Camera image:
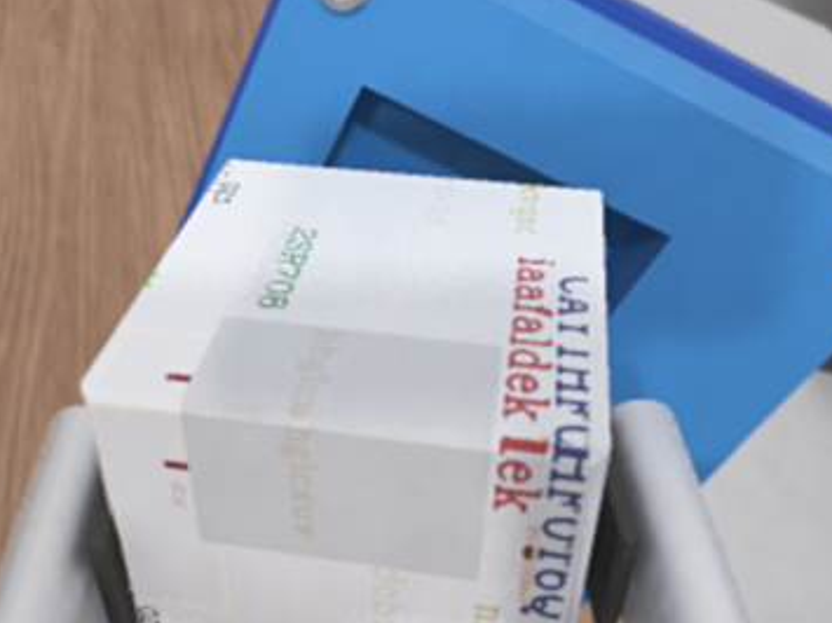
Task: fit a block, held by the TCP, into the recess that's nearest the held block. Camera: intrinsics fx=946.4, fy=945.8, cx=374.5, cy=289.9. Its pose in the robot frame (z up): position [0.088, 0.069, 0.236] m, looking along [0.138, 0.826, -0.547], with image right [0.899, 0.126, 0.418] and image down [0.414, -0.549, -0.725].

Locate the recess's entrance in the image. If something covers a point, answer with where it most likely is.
(440, 290)
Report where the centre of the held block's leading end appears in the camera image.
(407, 320)
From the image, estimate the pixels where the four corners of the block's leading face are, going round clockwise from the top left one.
(239, 164), (591, 194), (551, 455), (262, 419)
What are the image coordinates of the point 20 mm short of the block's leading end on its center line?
(378, 434)
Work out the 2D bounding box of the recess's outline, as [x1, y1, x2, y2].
[239, 84, 672, 453]
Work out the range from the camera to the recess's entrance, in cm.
12.2 cm
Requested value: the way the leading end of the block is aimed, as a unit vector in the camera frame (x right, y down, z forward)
[0.18, -0.57, 0.81]
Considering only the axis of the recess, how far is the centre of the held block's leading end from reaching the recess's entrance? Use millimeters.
8.8 mm
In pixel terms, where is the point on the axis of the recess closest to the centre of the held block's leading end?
(435, 330)
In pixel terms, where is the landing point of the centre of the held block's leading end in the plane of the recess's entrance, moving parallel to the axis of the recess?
(413, 281)
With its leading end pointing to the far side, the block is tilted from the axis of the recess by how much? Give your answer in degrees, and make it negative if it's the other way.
-1.6
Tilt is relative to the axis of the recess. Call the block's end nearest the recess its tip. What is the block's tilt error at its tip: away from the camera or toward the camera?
The tip is off by 1.6° toward the camera.
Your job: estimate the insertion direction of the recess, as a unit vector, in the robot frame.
[0.00, 1.00, 0.00]
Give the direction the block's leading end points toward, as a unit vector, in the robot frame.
[0.04, 1.00, 0.04]
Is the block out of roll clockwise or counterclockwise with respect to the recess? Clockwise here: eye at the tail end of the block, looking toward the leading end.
counterclockwise
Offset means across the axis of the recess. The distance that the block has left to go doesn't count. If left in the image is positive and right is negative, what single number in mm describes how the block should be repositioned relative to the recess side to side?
-3.6 mm
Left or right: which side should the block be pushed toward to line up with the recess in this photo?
right
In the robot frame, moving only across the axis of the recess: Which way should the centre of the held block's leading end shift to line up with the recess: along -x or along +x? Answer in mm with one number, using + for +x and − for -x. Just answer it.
3.7
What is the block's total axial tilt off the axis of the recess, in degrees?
3.2°
